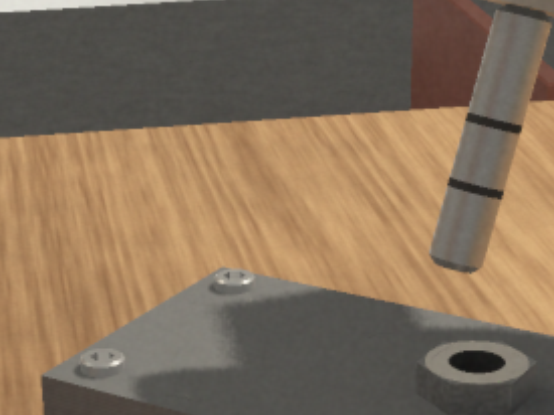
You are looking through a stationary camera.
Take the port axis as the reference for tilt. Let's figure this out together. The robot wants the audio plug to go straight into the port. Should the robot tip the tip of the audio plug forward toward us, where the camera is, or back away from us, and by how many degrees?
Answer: Back away from us, 15 degrees.

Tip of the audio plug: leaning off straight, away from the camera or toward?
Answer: Toward

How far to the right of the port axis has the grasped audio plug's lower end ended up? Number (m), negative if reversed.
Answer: -0.003

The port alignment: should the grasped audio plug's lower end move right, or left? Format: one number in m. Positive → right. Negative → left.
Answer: 0.003

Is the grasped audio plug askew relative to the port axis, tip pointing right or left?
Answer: Left

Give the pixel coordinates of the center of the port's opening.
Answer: (476, 362)

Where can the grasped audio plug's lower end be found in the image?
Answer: (453, 268)

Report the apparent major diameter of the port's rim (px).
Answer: 57

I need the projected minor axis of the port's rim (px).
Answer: 23

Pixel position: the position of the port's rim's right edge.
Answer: (505, 363)

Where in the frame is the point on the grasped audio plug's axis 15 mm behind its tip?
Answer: (489, 140)

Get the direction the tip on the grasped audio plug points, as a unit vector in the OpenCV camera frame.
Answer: [-0.23, 0.95, 0.22]

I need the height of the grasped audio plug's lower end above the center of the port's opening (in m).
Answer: 0.012

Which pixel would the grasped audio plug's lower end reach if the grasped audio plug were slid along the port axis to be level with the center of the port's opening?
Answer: (449, 362)
